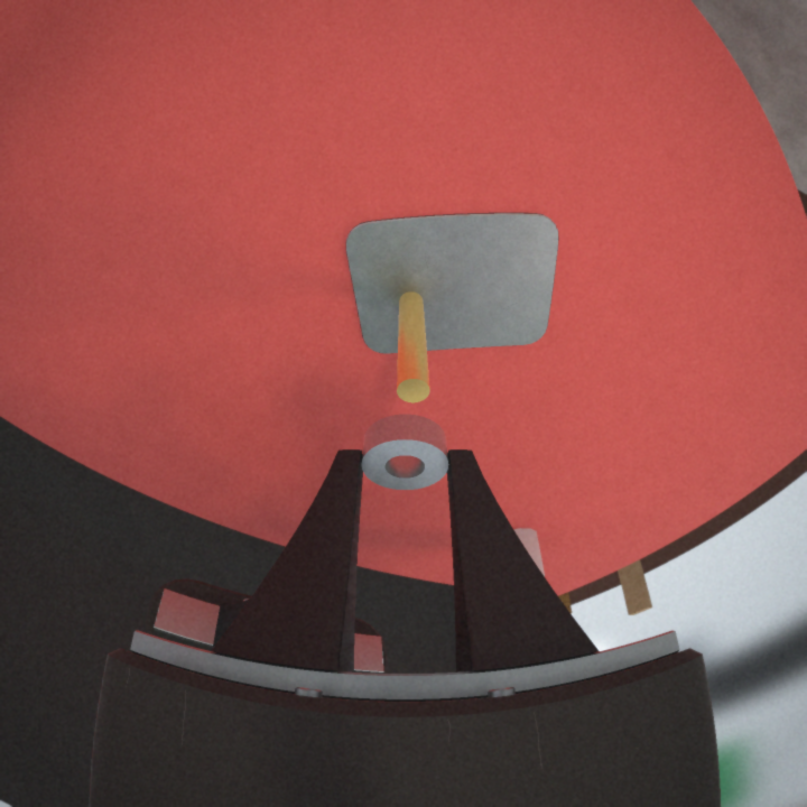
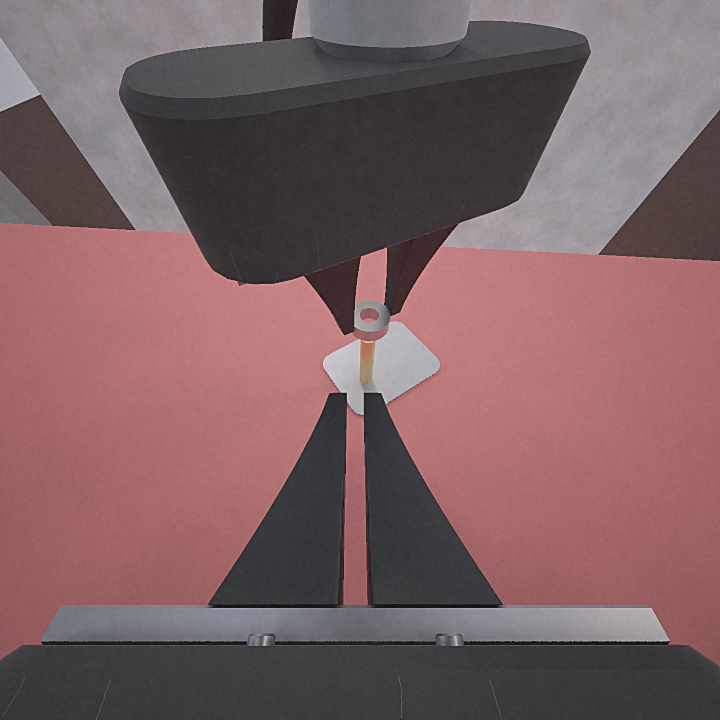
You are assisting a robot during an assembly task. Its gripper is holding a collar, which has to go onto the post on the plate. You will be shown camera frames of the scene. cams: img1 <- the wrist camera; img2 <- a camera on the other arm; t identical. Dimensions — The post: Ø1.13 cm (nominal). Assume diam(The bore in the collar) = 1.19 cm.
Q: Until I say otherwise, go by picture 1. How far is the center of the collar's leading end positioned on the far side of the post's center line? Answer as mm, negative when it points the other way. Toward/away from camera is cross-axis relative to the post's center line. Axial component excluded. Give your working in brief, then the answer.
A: Picture 1: leading end at [405, 441], post at [413, 391]
Picture 2: leading end at [368, 325], post at [368, 336]
Let g be the gap along the axis, d the offset away from picture 1's camera, and s the offset to the right in picture 1
s ≈ -2.9 mm
In picture 1 it looks 15.9 mm out along the axis: 0.68 g + 0.73 d + 0.01 s = 15.9
In picture 2 it looks 7.3 mm out along the axis: 0.61 g - 0.66 d + 0.43 s = 7.3
Solving: g = 18.7 mm, d = 4.4 mm
Final answer: 4.4

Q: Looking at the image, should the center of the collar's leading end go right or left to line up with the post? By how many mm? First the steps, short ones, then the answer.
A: Leading end at [405, 441], post at [413, 391]
Gap along the axis ≈ 18.7 mm
Pushed straight on, it lands at [405, 400]
Its miss has a component of 8.4 px left
Scale that way ≈ 2.89 px/mm
Offset = 8.4 / 2.89 = 2.9 mm
Final answer: Right, 2.9 mm

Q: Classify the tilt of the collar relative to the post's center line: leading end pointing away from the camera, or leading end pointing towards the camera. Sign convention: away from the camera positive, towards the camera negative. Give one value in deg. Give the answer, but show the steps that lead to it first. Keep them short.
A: Leading end at [405, 441]
10 mm back along its center line: [405, 467]
If it were straight, that would be at [405, 467]
The difference has a component of 0.0 px away from the camera
At about 1.92 px/mm, that's 0.0 / 1.92 = 0.0 mm
Its tail end leans asin(0.0 / 10) = 0° that way
Final answer: 0
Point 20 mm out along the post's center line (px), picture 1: [414, 435]
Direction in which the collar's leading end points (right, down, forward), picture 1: [0.00, -0.70, 0.71]
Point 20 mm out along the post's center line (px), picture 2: [369, 318]
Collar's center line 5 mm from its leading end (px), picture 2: [369, 320]
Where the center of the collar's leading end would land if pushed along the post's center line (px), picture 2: [367, 342]

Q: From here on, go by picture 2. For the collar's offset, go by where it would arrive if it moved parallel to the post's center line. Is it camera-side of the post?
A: Yes.

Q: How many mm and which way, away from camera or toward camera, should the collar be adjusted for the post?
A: 5.2 mm away from the camera.
